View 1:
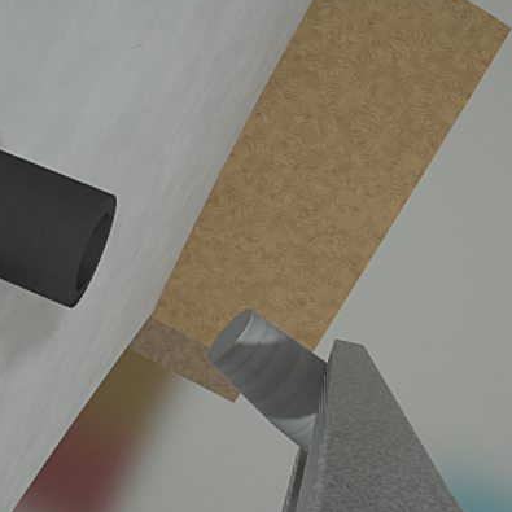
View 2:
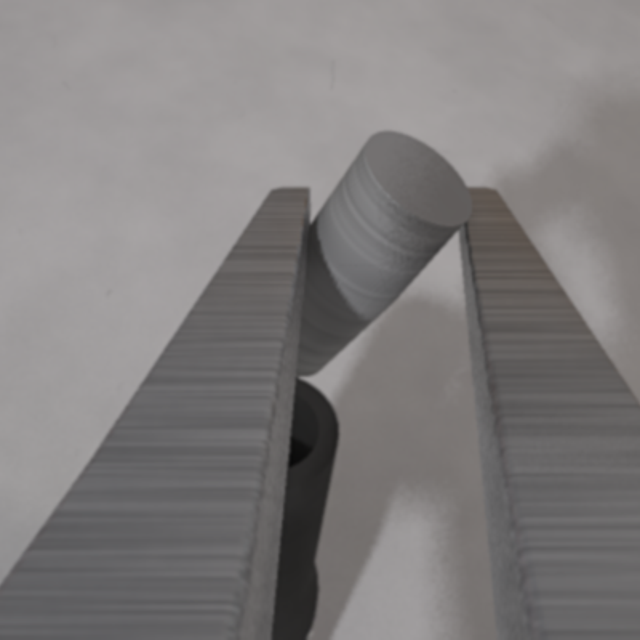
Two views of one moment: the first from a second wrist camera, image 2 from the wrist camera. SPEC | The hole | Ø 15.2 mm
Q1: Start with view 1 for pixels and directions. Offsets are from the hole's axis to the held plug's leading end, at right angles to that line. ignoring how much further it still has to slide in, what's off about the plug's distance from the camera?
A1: it's too close
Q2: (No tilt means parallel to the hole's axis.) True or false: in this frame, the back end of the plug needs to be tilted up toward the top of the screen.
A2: True
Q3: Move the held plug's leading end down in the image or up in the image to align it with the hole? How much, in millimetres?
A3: 4.7 mm up
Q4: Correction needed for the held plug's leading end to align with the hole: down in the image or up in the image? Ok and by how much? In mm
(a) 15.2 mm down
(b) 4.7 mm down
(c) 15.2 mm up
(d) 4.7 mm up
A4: d
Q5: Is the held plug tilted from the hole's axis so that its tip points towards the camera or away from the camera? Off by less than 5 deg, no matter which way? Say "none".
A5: Towards
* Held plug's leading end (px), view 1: (229, 334)
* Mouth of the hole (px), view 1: (92, 251)
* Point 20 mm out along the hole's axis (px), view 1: (194, 292)
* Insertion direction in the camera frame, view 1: [-0.91, -0.36, -0.18]
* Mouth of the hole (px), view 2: (272, 427)
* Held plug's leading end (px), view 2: (291, 340)
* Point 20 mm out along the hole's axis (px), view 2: (285, 339)
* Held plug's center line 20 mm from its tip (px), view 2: (364, 247)
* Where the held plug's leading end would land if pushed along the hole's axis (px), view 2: (272, 471)
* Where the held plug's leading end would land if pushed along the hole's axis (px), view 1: (77, 274)
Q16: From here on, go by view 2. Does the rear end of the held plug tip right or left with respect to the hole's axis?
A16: Right
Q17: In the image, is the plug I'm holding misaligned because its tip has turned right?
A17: No
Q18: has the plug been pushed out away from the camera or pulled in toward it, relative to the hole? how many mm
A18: pulled in toward the camera, 7.6 mm
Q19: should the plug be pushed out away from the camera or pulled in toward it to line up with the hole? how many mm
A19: pushed out away from the camera, 7.6 mm
